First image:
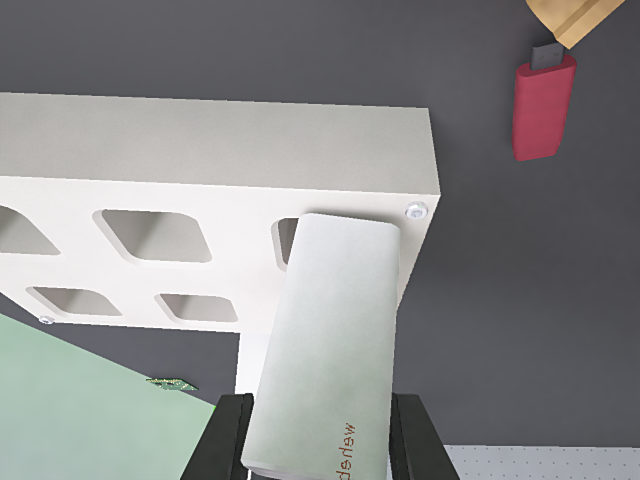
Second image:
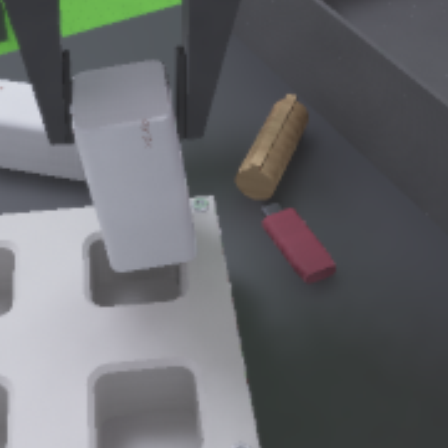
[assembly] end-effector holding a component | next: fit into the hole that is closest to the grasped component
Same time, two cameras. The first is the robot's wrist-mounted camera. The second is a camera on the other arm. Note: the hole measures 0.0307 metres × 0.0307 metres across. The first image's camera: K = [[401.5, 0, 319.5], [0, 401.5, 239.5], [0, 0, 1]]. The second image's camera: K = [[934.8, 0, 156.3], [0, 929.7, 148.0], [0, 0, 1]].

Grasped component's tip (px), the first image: [347, 245]
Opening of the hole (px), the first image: [325, 251]
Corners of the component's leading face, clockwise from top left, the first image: [301, 211], [400, 224], [386, 274], [304, 262]
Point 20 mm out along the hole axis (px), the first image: [322, 306]
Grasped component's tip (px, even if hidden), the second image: [151, 236]
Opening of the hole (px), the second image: [134, 264]
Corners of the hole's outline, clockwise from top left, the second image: [87, 235], [175, 227], [184, 295], [90, 304]
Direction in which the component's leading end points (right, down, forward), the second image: [0.15, 0.73, 0.66]
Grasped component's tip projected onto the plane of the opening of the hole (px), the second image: [152, 242]
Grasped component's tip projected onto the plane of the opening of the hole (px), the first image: [347, 236]
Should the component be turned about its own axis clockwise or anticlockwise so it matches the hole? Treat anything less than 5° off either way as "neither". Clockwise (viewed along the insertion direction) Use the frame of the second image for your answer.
neither
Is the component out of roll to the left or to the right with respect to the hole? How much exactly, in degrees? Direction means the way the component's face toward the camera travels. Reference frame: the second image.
0°
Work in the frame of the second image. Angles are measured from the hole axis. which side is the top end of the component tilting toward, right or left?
left
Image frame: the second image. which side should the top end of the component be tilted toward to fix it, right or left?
right
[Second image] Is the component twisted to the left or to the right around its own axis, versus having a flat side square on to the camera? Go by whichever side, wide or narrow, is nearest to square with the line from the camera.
Left
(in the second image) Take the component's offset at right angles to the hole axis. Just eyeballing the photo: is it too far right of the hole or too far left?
It's too far right.
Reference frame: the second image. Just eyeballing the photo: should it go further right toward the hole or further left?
It should go further left.
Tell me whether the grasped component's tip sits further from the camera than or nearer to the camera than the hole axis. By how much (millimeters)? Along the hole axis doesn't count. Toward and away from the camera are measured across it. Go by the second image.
Further, 9 mm
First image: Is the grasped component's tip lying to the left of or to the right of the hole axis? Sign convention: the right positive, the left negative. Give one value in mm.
7
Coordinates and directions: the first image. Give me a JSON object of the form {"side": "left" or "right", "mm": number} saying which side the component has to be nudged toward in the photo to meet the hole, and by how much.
{"side": "left", "mm": 7}
